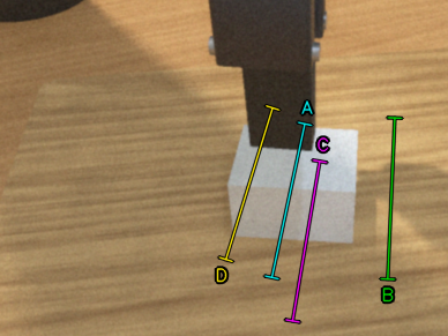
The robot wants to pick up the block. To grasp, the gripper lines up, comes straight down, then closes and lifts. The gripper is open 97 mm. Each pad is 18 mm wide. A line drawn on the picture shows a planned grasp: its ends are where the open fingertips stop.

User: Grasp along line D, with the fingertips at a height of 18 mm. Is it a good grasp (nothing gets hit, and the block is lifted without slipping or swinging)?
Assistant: Yes.
